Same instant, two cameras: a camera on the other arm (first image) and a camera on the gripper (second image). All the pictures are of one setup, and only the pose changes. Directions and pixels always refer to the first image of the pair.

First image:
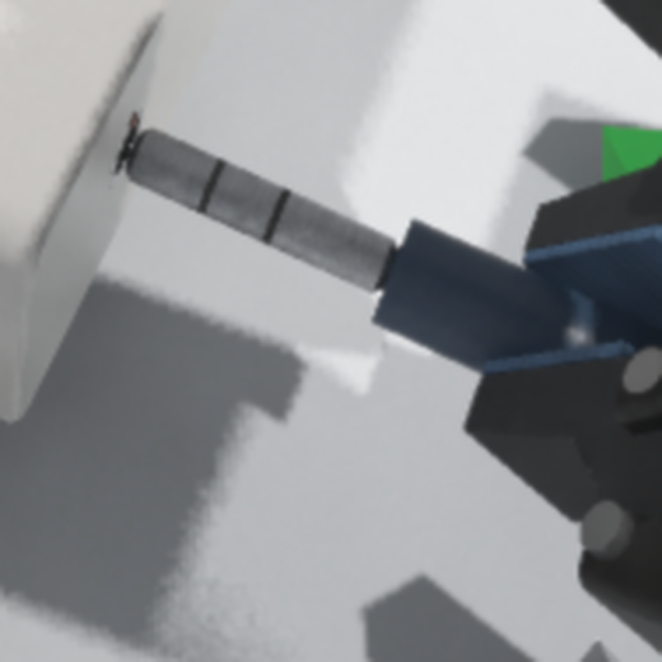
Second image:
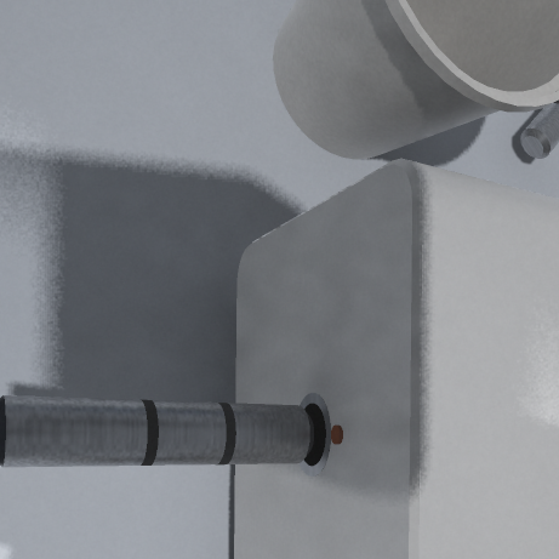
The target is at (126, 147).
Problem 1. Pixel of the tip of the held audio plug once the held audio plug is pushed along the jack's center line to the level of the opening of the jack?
(126, 147)
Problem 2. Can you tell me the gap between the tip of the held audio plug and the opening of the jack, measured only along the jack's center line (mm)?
0.8 mm

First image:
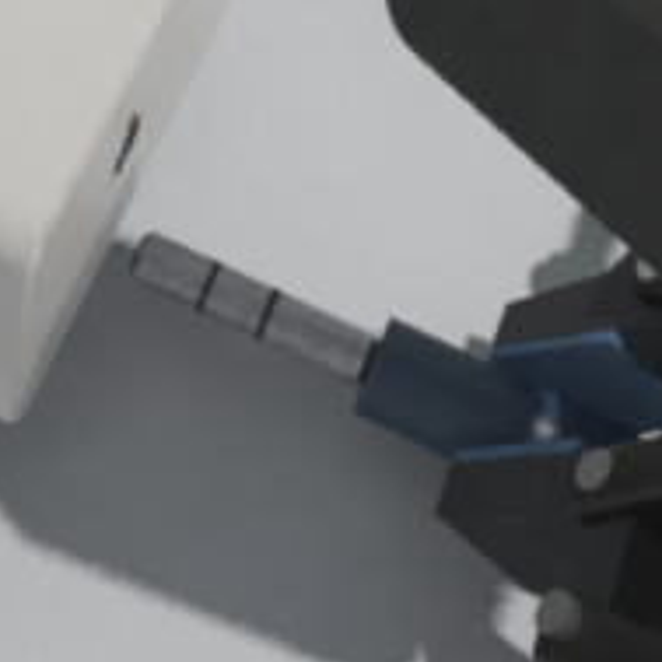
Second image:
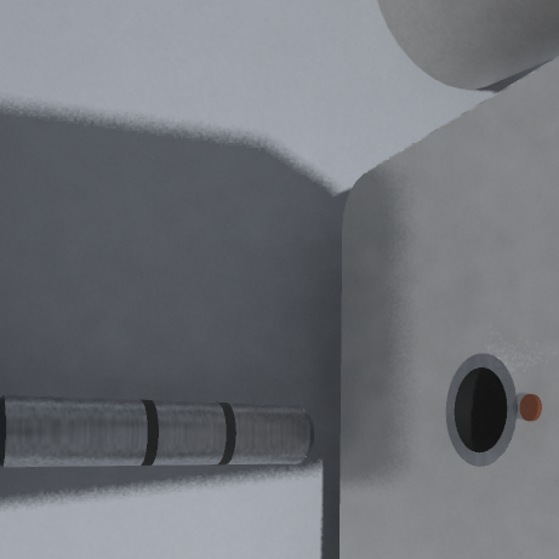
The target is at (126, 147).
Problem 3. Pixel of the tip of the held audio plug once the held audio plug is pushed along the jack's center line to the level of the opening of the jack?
(114, 241)
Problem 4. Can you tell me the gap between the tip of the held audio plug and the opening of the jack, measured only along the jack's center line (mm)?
3.0 mm

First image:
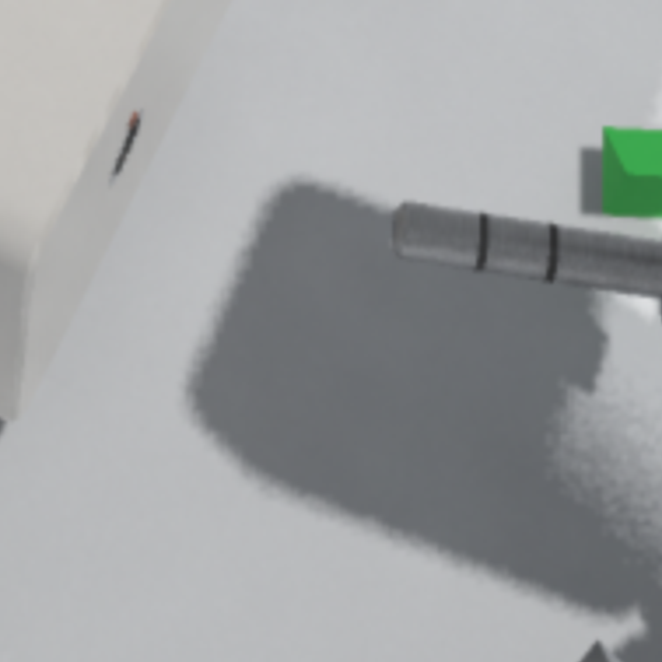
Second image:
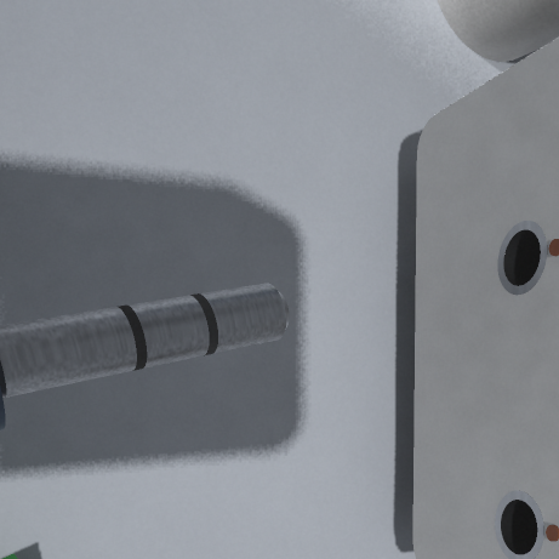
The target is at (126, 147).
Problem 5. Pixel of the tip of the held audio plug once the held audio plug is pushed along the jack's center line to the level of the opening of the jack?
(151, 118)
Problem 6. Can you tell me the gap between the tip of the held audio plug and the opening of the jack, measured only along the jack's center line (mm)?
29.6 mm
